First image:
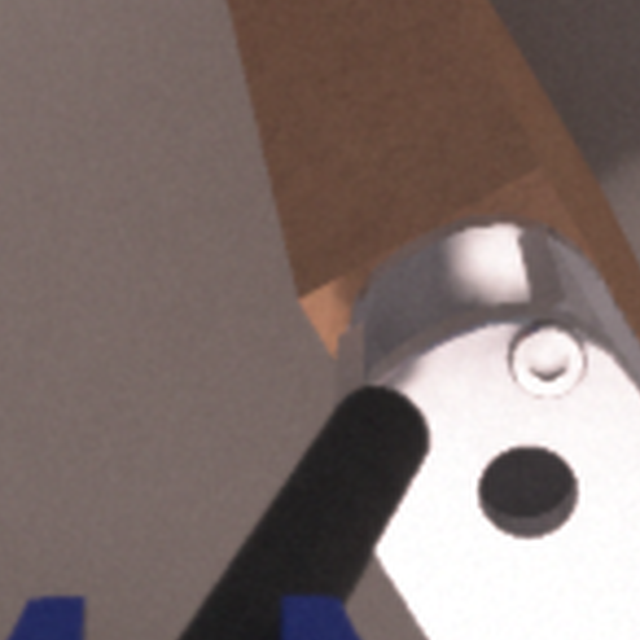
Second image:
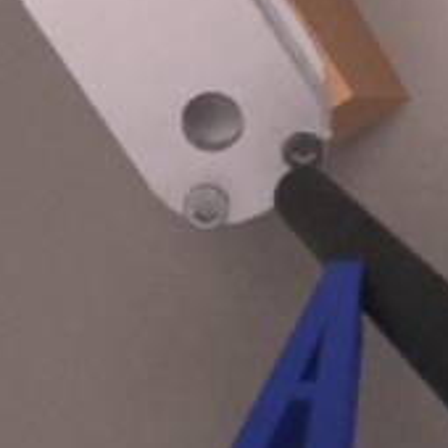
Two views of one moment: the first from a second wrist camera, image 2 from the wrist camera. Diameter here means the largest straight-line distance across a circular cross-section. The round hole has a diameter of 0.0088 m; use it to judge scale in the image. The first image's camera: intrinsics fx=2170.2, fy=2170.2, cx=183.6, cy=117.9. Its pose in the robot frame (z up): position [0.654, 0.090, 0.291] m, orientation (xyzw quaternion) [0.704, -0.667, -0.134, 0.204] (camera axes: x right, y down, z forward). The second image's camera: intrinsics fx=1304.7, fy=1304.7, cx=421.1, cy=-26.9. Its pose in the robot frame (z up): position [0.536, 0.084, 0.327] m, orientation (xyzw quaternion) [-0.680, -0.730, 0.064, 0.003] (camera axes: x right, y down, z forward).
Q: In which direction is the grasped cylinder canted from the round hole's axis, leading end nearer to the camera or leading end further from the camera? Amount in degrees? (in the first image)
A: Nearer, 2°
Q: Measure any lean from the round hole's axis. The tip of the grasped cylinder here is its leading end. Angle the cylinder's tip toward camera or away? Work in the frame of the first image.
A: away
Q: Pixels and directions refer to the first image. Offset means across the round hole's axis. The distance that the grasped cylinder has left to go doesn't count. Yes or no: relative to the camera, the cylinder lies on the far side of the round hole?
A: No
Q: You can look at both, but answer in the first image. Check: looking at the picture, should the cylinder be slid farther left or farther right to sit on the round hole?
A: Farther right
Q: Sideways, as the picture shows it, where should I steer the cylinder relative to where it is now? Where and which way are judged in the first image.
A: Further right
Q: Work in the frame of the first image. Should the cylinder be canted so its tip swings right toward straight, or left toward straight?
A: Left
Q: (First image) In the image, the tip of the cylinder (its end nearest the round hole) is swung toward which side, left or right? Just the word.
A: right
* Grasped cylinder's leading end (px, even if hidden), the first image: (383, 430)
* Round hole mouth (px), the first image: (527, 492)
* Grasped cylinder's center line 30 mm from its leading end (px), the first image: (274, 606)
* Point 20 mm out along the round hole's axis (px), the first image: (547, 592)
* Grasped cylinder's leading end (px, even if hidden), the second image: (302, 195)
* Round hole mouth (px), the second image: (212, 122)
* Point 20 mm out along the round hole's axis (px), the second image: (200, 167)
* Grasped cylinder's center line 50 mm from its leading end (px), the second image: (425, 318)
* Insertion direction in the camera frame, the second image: [-0.08, -0.17, 0.98]
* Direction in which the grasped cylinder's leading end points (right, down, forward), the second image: [-0.33, -0.09, 0.94]
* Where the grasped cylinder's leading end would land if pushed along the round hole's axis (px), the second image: (302, 176)
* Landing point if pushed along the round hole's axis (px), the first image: (382, 396)
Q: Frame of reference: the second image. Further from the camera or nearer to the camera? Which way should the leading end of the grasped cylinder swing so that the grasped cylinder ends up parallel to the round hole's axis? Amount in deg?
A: Nearer, 7°
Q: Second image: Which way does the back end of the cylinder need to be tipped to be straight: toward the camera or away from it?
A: The back end needs to be tipped away from the camera.
